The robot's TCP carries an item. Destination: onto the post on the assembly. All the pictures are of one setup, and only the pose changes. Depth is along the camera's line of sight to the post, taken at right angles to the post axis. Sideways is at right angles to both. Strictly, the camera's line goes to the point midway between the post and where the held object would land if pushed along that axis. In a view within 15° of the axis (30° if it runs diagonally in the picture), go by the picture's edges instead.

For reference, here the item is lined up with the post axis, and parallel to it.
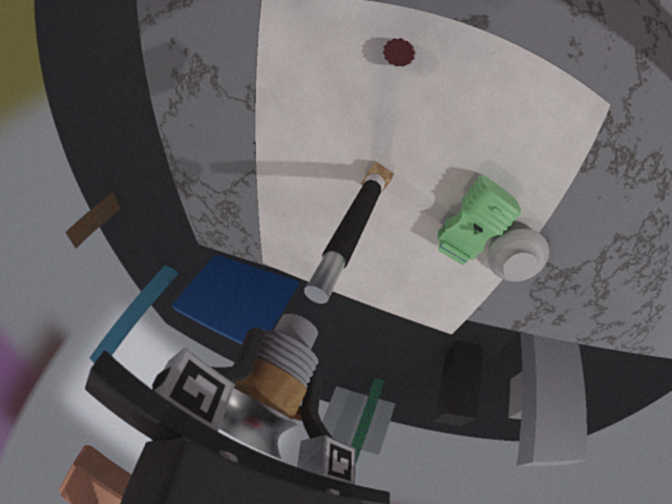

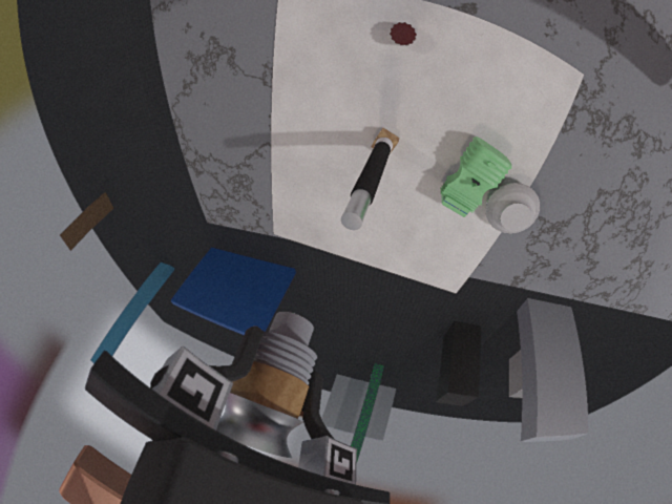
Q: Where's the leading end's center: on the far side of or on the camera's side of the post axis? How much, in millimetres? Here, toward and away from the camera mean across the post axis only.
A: 9.7 mm to the far side
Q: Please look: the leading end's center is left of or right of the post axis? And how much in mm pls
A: 4.8 mm left
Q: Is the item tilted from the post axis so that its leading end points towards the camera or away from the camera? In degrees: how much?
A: 1° towards
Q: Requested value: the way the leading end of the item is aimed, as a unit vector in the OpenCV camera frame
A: [0.25, -0.72, 0.65]

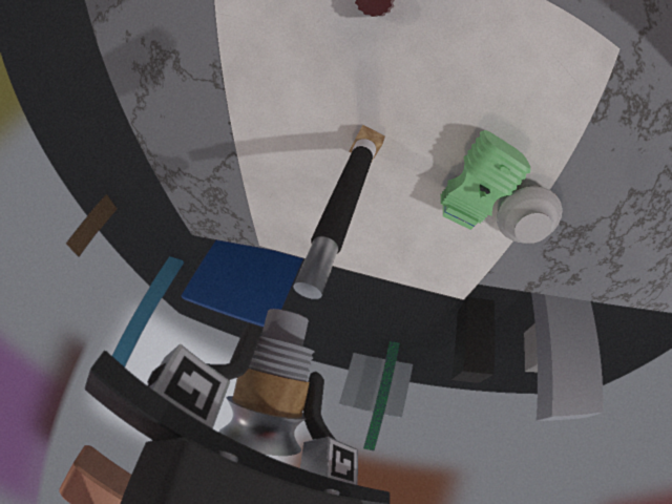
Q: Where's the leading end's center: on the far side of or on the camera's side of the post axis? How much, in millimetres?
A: 7.0 mm to the far side
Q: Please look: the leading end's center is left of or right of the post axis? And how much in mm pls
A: 3.5 mm left
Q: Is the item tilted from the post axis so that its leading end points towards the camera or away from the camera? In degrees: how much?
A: 8° towards
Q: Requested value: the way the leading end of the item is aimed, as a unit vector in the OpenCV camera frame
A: [0.18, -0.87, 0.45]

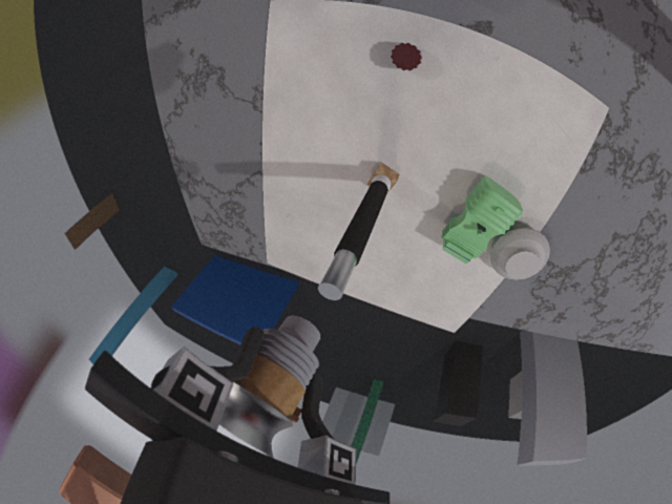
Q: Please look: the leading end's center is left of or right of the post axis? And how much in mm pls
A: 3.3 mm left
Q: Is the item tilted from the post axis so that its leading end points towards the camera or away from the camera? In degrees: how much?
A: 3° away
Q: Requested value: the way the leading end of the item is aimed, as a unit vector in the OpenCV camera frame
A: [0.40, -0.57, 0.72]

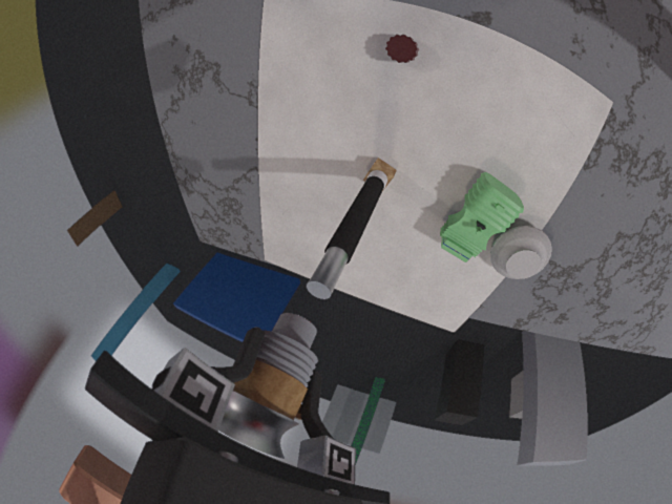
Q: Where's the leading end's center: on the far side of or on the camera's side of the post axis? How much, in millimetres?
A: 1.5 mm to the far side
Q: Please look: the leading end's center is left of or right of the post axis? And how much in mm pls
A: 0.7 mm left
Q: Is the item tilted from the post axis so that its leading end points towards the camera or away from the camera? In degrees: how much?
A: 1° towards
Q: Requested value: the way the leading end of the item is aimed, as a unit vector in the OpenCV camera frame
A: [0.32, -0.68, 0.66]

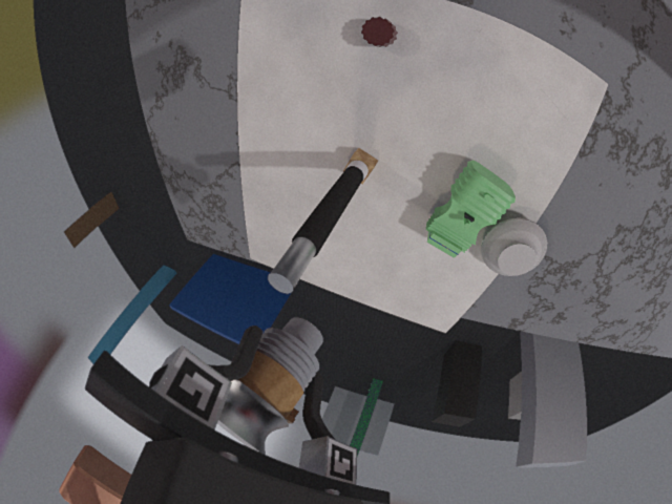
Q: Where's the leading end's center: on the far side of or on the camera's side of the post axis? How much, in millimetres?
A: 8.6 mm to the far side
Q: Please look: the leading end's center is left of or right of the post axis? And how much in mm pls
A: 19.1 mm right
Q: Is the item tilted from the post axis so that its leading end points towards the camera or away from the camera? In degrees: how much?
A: 4° away
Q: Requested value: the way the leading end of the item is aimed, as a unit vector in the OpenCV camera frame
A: [0.46, -0.50, 0.73]

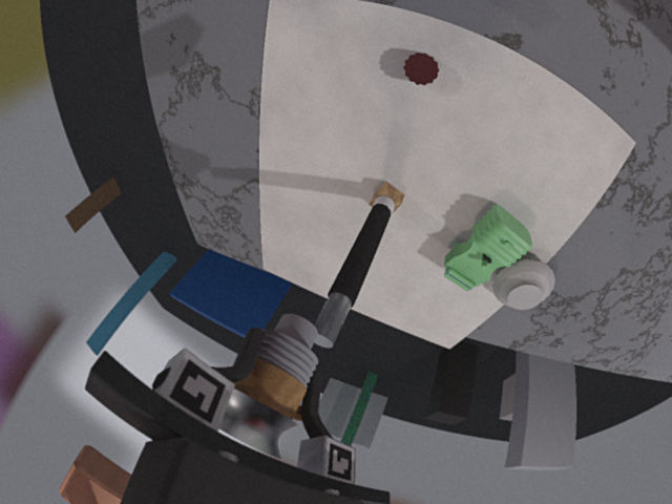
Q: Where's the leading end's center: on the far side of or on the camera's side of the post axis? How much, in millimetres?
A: 7.7 mm to the camera's side
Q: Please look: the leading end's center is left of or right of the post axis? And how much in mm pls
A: 10.8 mm left
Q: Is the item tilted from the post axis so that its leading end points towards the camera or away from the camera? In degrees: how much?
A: 2° away
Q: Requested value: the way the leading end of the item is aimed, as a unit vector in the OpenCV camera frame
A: [0.35, -0.64, 0.68]
